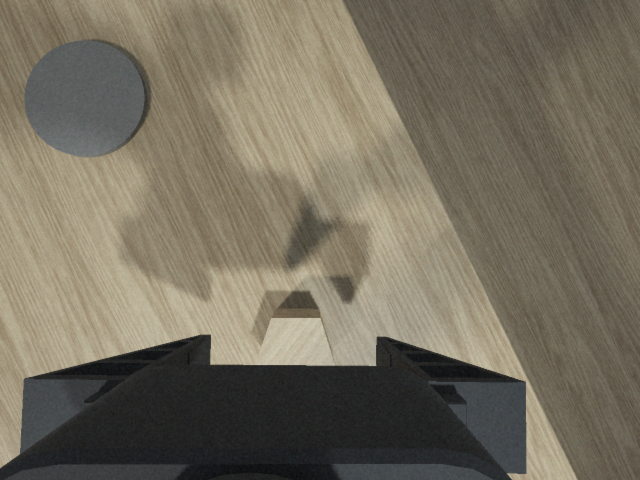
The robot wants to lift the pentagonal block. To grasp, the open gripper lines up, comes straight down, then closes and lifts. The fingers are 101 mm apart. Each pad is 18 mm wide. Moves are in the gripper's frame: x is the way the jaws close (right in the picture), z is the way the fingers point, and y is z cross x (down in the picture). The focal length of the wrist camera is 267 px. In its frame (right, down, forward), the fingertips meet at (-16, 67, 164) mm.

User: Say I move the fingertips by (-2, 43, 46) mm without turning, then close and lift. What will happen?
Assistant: A finger catches its edge, and pushes it aside.
